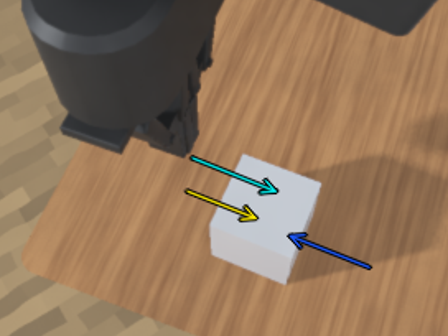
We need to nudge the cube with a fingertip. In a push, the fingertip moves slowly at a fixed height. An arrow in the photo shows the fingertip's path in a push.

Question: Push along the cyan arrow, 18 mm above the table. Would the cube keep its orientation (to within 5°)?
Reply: No.
